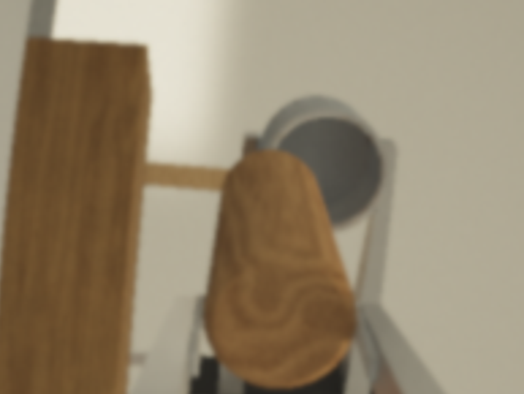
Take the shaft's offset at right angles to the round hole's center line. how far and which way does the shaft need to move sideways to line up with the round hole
16.7 mm right

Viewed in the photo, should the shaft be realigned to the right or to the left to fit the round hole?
Right

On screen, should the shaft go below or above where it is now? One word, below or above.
above
